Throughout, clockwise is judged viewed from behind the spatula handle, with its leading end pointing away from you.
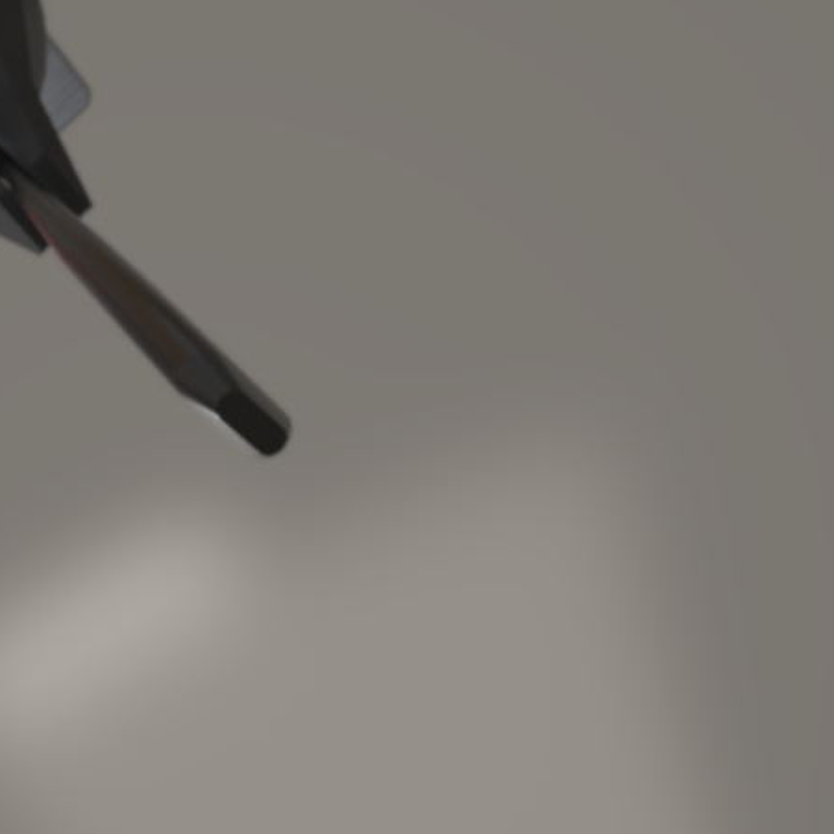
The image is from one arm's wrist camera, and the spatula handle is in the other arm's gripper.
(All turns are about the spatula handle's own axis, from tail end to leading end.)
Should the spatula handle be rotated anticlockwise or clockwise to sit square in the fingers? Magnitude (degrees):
7 degrees anticlockwise
